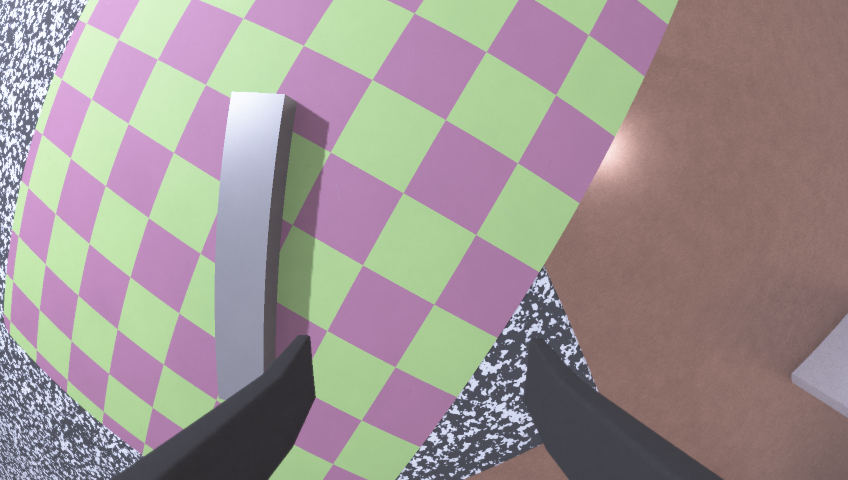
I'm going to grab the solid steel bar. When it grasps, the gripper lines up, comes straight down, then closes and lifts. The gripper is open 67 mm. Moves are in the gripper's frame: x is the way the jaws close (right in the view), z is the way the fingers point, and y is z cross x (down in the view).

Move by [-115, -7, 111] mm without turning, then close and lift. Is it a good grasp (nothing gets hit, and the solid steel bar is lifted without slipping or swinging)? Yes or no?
No

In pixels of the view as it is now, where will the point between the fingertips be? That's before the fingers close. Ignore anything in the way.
[231, 265]

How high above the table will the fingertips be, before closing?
30 mm
